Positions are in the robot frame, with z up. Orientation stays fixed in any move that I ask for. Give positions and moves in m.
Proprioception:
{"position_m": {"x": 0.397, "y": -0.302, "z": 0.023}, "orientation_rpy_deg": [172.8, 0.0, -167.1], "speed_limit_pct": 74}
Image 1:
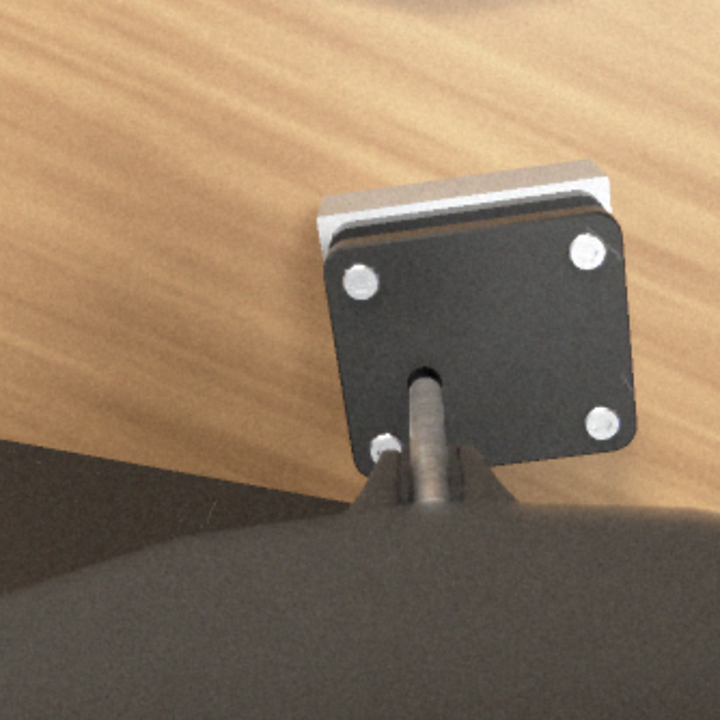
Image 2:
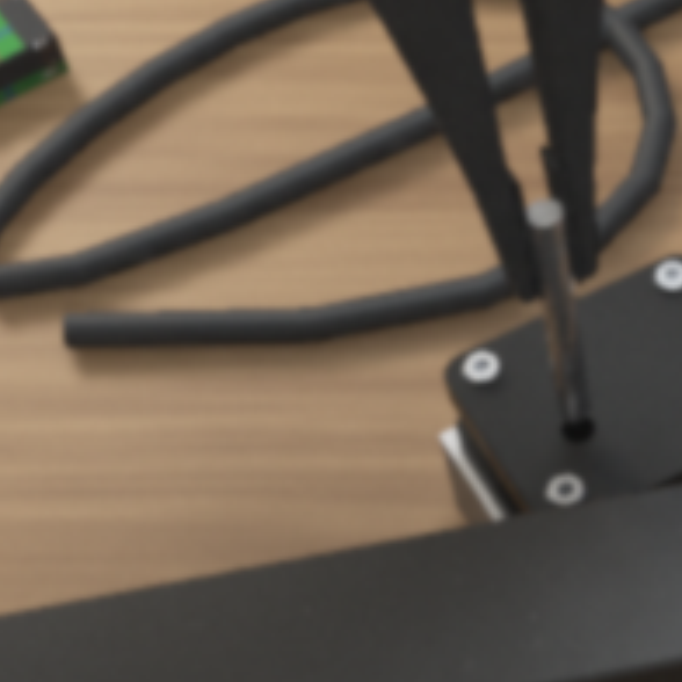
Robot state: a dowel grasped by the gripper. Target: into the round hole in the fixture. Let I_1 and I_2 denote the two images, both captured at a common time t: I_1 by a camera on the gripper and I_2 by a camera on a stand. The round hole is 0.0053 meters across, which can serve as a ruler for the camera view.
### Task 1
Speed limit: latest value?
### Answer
74%
